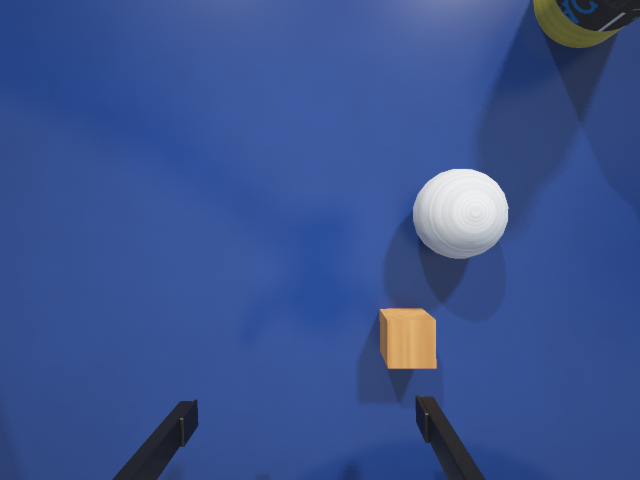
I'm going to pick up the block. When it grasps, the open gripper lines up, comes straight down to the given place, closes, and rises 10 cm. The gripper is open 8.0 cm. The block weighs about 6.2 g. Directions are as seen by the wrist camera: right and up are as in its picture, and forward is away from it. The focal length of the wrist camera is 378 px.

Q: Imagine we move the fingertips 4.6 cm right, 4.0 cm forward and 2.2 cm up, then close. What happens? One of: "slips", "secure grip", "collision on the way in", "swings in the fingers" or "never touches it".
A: secure grip

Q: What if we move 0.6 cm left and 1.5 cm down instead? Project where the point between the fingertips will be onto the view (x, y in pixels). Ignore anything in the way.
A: (290, 452)

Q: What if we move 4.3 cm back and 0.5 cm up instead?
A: (299, 468)

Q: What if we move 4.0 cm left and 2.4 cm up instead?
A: (196, 345)

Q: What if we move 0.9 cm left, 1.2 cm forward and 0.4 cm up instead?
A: (285, 386)
